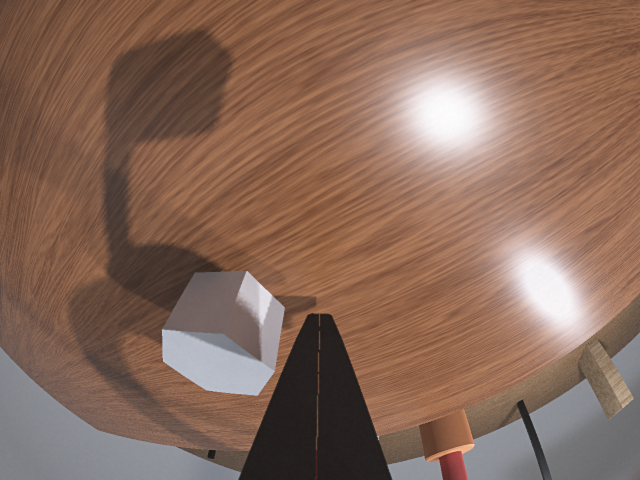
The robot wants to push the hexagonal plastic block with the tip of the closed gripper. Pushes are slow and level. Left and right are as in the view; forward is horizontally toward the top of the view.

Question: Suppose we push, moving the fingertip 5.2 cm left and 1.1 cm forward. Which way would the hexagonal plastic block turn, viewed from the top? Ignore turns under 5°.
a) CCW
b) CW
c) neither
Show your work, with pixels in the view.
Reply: The push goes from (319, 317) to (216, 297).
In the view, it goes mostly left.
The center of mass is at (223, 335). Projected to the push's height, it's at (227, 324).
The push's line passes above the center of mass.
Pushing left, above the center of mass, turns it counterclockwise.
Answer: a
